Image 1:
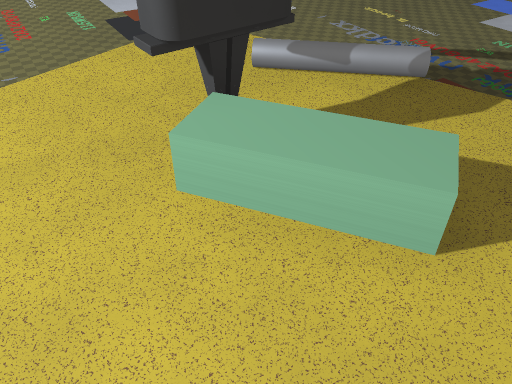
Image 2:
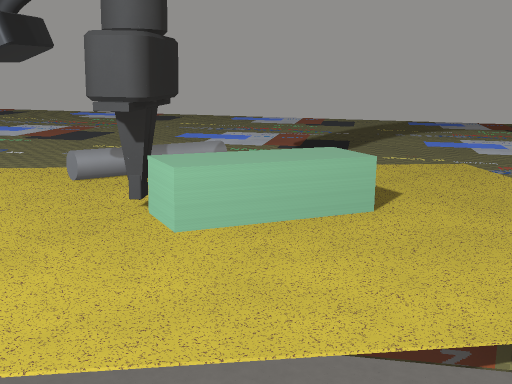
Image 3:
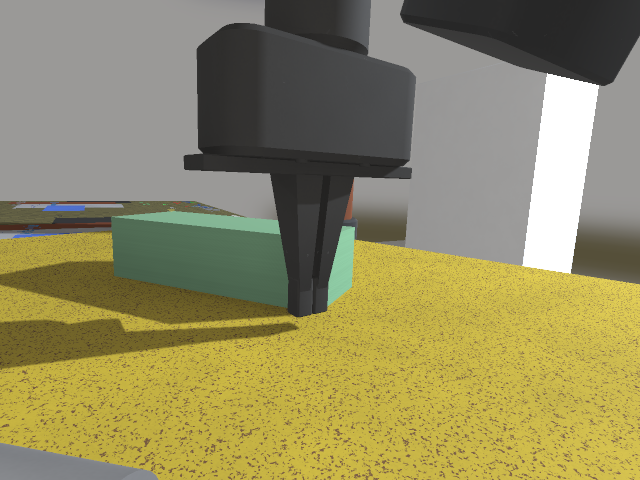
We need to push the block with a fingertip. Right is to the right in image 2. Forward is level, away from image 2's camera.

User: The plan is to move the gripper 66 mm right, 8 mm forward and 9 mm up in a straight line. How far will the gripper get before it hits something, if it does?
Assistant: About 21 mm
